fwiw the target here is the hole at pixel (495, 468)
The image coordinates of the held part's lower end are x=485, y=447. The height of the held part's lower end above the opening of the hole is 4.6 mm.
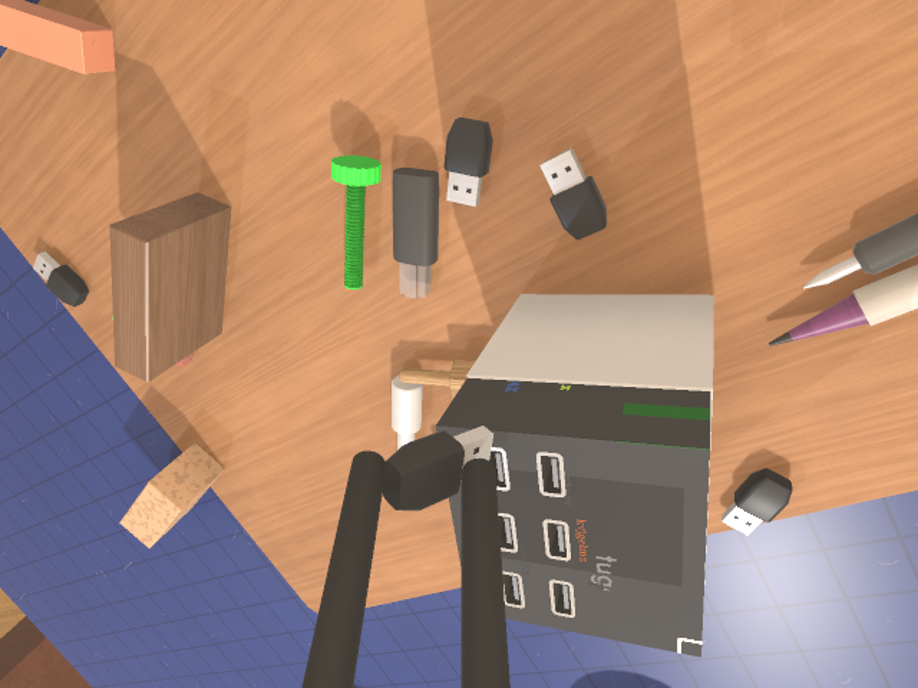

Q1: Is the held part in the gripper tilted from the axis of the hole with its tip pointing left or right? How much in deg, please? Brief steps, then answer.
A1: Tip at x=485, y=447
30 mm back along its center line: x=392, y=485
If it were straight, that would be at x=446, y=524
The difference has a component of 67.1 px left
At about 4.29 px/mm, that's 67.1 / 4.29 = 15.6 mm
Its back end leans asin(15.6 / 30) = 31° that way, so its tip points right
Final answer: Right, 31°
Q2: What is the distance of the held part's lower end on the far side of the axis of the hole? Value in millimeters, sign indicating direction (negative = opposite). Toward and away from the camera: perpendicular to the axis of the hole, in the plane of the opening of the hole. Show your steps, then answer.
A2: Tip at x=485, y=447, hole at x=495, y=468
Gap along the axis ≈ 4.6 mm
Pushed straight in, it lands at x=490, y=437
Its miss has a component of 25.6 px closer to the camera
Scale that way ≈ 2.76 px/mm
Offset = 25.6 / 2.76 = 9.3 mm
Final answer: -9.3
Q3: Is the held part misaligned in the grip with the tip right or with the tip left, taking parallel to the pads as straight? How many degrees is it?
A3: Right, 51°
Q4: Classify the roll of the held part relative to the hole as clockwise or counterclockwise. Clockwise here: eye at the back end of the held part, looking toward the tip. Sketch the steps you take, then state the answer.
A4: Across its tip, its midline runs from x=480, y=443 to x=491, y=452
Matched to the hole, that would run from x=480, y=445 to x=491, y=450
So it's rolled about 13° clockwise
Final answer: Clockwise
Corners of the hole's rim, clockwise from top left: x=484, y=449, x=501, y=451, x=506, y=487, x=489, y=485
